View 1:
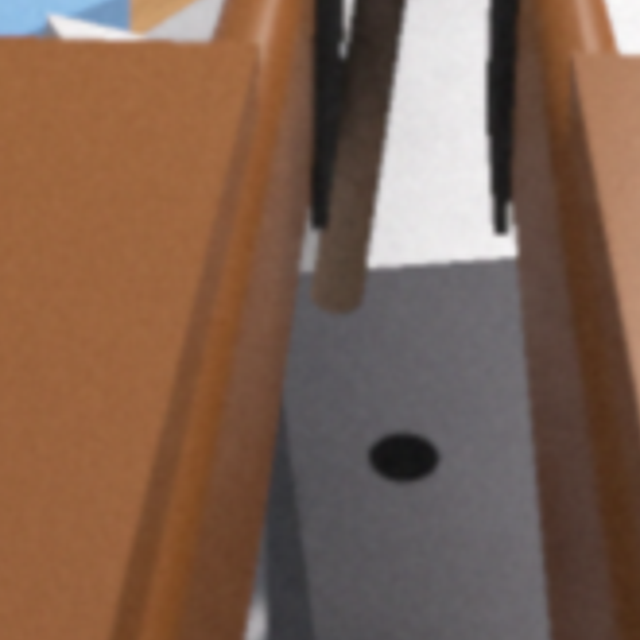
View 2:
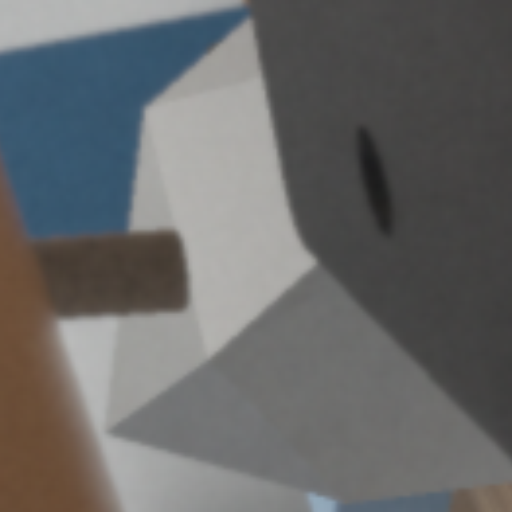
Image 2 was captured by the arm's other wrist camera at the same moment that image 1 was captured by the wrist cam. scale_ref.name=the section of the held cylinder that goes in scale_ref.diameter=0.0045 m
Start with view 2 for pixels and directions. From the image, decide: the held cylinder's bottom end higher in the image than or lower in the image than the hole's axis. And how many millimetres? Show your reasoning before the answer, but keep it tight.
Tip at [182, 269], hole at [374, 181]
Gap along the axis ≈ 9.6 mm
Pushed straight in, it lands at [355, 237]
Its miss has a component of 52.0 px toward the bottom of the picture
Scale that way ≈ 19.49 px/mm
Offset = 52.0 / 19.49 = 2.7 mm
Answer: 2.7 mm lower

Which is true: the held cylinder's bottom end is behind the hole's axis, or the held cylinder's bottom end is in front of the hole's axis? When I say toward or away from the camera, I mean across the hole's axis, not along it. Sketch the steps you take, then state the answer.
View 2: tip at [182, 269], hole at [374, 181]
View 1: tip at [336, 299], hole at [403, 457]
Let g be the gap along the axis, d the offset away from view 2's camera, and s the offset downward in view 2
s ≈ 2.7 mm
In view 2 it looks 11.1 mm out along the axis: 0.98 g + 0.2 d = 11.1
In view 1 it looks -6.1 mm across the axis (right is positive): -0.42 d - 0.91 s = -6.1
Solving: g = 9.6 mm, d = 8.7 mm
Answer: Behind

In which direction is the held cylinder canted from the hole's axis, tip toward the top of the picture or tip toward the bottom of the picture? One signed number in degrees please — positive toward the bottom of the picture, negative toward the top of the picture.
6

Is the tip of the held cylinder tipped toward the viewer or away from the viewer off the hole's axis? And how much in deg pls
2° away
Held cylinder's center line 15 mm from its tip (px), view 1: [359, 137]
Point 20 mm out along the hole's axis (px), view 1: [410, 234]
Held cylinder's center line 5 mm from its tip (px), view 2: [91, 276]
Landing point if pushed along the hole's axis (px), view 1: [334, 399]

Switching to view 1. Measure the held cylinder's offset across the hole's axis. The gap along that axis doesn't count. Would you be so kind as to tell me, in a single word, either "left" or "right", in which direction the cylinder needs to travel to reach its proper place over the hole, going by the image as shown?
right

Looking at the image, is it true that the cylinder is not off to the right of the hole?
Yes
